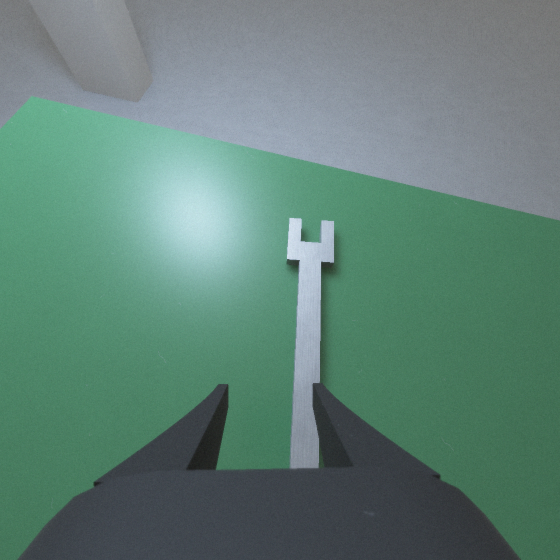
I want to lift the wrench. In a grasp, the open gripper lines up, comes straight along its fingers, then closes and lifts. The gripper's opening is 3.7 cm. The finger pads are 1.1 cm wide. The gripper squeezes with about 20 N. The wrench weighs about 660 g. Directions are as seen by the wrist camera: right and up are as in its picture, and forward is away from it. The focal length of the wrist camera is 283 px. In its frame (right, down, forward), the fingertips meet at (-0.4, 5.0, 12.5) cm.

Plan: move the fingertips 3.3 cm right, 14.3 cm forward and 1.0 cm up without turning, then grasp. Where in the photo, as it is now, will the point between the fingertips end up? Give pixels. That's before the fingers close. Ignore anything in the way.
(310, 322)

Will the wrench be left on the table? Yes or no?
No
